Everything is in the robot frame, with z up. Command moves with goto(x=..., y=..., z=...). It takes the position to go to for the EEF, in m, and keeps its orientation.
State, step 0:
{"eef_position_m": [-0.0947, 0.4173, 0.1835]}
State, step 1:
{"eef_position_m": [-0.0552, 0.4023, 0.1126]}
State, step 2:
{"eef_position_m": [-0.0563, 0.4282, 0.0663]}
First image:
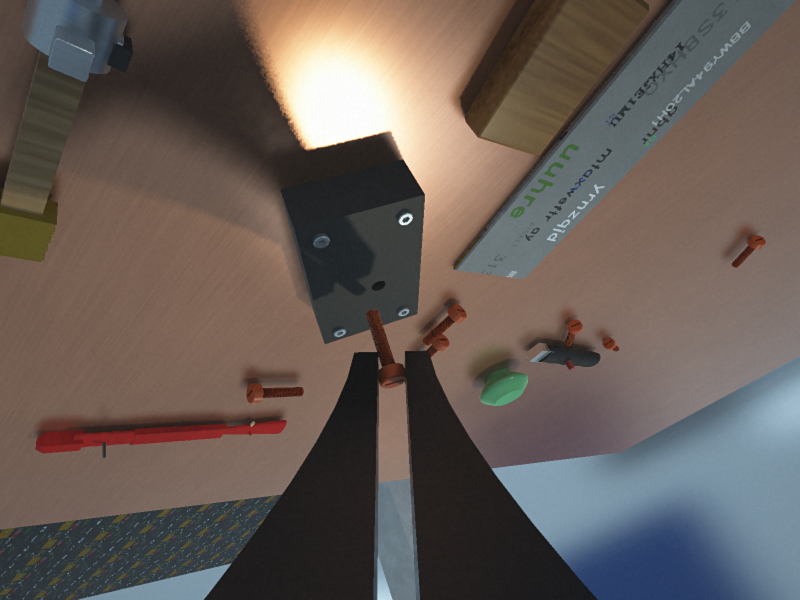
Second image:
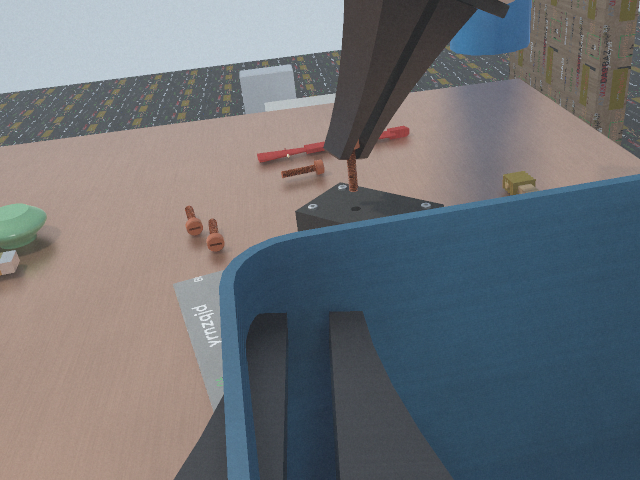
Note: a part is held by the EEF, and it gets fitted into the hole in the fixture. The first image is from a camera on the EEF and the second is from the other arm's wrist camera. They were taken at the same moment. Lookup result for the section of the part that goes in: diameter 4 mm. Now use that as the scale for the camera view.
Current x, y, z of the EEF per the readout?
[-0.0563, 0.4282, 0.0663]

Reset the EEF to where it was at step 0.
goto(x=-0.0947, y=0.4173, z=0.1835)

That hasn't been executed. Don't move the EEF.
goto(x=-0.0563, y=0.4282, z=0.0663)
